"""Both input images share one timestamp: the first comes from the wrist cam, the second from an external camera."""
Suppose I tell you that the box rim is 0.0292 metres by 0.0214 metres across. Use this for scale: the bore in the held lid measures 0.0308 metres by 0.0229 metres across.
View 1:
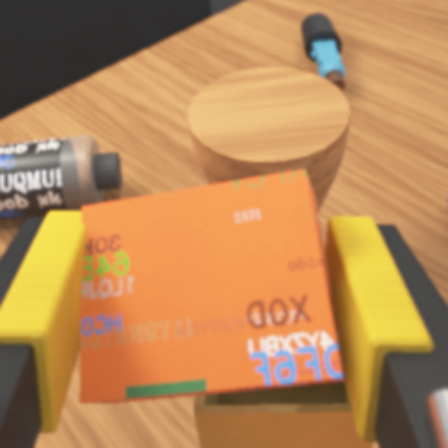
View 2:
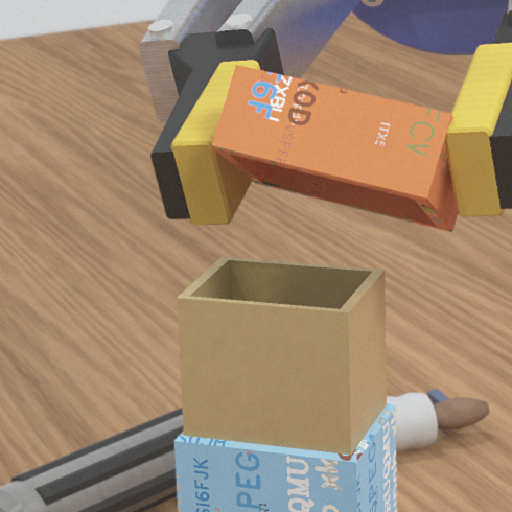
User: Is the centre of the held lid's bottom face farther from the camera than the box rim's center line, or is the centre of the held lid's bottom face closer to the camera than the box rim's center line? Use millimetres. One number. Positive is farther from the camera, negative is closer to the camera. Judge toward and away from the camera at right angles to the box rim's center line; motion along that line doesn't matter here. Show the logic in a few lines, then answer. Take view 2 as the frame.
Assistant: View 2: leading end at (334, 191), box rim at (282, 283)
View 1: leading end at (219, 296), box rim at (279, 351)
Let g be the gap along the axis, d the offset away from view 2's camera, and s the offset to the right in view 2
s ≈ 9.0 mm
In view 2 it looks 14.7 mm out along the axis: 0.94 g + 0.33 d = 14.7
In view 1 it looks 8.0 mm out along the axis: 0.54 g - 0.79 d - 0.29 s = 8.0
Solving: g = 16.4 mm, d = -2.2 mm
Answer: -2.2

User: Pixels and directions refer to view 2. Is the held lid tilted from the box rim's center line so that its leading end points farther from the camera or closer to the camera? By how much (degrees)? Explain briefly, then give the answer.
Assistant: If it were straight, the held lid would be seen about 73° from end-on
It's seen about 98° from end-on
Its back end leans 98 - 73 = 25° farther from the camera, so its leading end points closer to the camera
Answer: closer, 25°

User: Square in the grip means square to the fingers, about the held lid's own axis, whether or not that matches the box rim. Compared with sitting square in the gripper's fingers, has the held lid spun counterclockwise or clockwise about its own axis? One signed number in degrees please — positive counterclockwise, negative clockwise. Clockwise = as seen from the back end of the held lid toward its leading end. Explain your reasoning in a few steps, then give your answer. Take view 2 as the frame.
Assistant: Across its leading end, its midline runs from (232, 165) to (440, 217)
Square in the fingers, that would run from (236, 168) to (437, 214)
So it's rolled about 6° counterclockwise
Answer: 6

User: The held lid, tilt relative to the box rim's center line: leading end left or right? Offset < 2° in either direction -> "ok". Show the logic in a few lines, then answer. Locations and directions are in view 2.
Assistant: Leading end at (334, 191)
10 mm back along its center line: (351, 132)
If it were straight, that would be at (333, 131)
The difference has a component of 18.9 px right
At about 6.24 px/mm, that's 18.9 / 6.24 = 3.0 mm
Its back end leans asin(3.0 / 10) = 17° that way, so its leading end points left
Answer: left

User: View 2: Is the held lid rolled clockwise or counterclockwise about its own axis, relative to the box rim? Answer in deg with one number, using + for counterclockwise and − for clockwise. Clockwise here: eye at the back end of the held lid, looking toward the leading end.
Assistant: 2
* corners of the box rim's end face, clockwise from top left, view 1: (198, 302), (353, 297), (377, 411), (193, 413)
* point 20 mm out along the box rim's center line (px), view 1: (276, 276)
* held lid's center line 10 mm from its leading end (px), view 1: (203, 286)
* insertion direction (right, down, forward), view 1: [0.10, 0.83, 0.55]
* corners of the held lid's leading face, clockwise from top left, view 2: (211, 147), (426, 200), (452, 232), (253, 182)
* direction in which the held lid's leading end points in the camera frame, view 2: [-0.29, 0.96, -0.07]
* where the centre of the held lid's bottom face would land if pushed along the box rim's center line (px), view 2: (336, 286)
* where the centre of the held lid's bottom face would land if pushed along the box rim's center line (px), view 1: (226, 356)
